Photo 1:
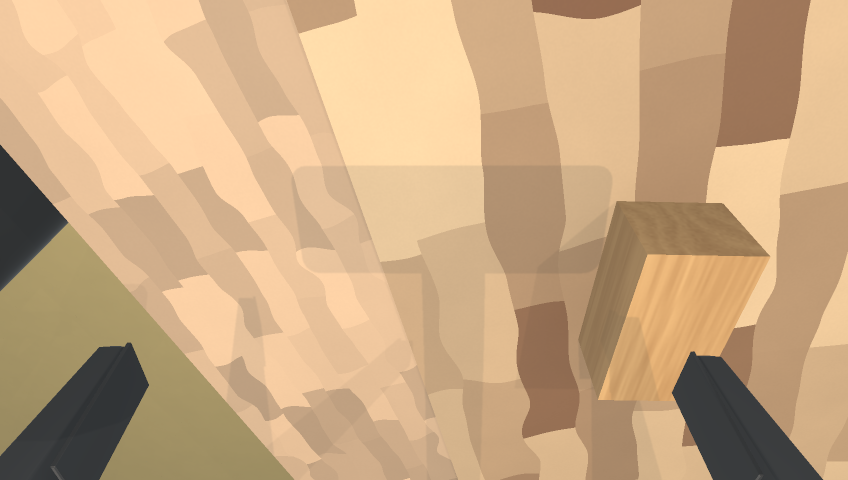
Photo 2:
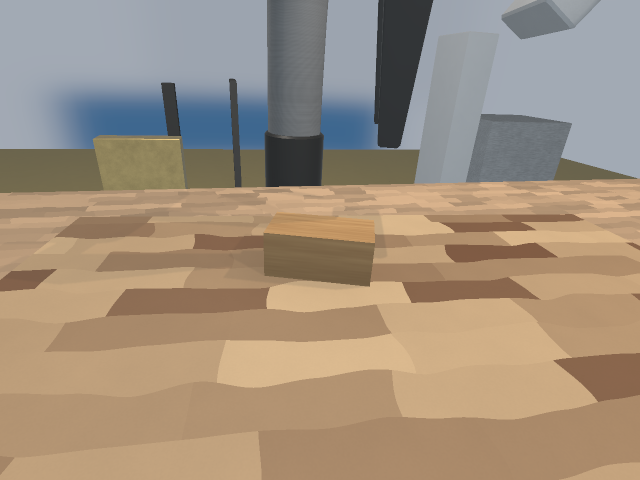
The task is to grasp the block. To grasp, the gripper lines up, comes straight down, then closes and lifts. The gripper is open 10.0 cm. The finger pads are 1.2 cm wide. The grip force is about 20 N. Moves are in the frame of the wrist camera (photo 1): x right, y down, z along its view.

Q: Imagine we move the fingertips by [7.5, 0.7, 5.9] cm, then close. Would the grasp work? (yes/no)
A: yes
